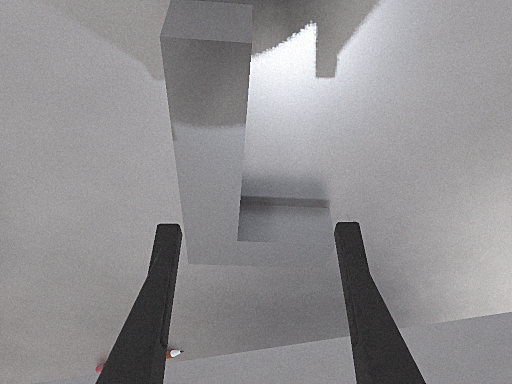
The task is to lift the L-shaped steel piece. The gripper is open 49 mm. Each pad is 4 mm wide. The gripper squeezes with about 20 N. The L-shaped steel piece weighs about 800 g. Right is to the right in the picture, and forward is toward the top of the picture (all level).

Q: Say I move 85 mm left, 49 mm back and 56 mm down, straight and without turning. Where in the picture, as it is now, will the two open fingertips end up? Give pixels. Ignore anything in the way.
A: (45, 190) and (140, 189)

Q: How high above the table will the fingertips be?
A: -3 mm

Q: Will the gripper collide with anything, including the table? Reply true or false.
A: true
